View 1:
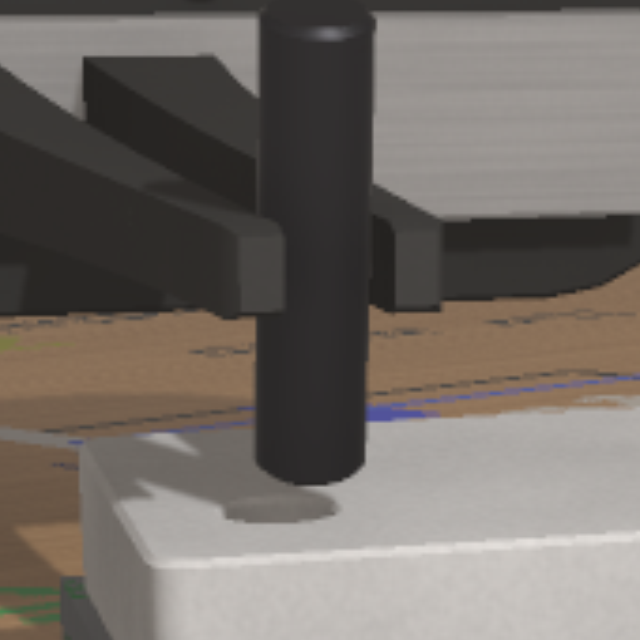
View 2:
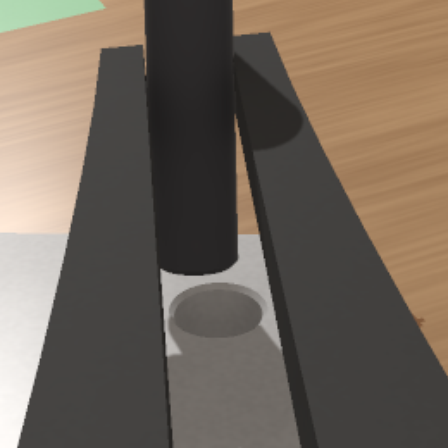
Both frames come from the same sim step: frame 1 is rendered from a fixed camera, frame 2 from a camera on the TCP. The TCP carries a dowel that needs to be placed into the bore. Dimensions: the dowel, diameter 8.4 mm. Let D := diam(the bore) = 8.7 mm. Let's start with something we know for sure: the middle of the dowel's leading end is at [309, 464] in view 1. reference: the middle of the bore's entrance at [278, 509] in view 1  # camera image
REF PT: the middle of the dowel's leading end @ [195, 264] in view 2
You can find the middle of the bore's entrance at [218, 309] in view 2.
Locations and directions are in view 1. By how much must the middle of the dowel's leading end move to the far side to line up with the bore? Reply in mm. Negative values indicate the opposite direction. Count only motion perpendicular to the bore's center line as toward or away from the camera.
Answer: 1.7
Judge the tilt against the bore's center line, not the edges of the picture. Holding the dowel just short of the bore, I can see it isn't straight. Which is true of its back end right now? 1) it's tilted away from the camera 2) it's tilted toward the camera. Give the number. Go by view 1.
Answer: 2
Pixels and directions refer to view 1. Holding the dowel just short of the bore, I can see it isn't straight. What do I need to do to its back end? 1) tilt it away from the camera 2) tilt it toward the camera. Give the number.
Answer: 1
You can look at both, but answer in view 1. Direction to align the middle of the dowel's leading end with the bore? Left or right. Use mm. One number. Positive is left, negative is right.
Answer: 2.5
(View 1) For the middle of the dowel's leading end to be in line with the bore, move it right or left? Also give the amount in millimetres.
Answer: Left, 2.5 mm
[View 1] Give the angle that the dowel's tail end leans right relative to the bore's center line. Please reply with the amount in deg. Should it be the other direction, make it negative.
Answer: 2
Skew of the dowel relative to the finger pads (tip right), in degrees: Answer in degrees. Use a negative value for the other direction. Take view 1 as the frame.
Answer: 4
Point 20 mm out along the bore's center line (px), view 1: [269, 249]
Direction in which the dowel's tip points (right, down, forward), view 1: [-0.07, 0.85, 0.53]
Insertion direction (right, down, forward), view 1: [0.00, 0.95, 0.31]
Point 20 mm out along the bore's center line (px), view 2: [210, 126]
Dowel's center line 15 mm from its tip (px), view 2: [191, 115]
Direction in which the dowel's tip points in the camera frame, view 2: [0.04, 0.98, 0.18]
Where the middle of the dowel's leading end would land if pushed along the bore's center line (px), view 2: [197, 297]
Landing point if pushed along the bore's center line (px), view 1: [311, 513]
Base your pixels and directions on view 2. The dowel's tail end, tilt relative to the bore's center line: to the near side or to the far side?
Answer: Far side
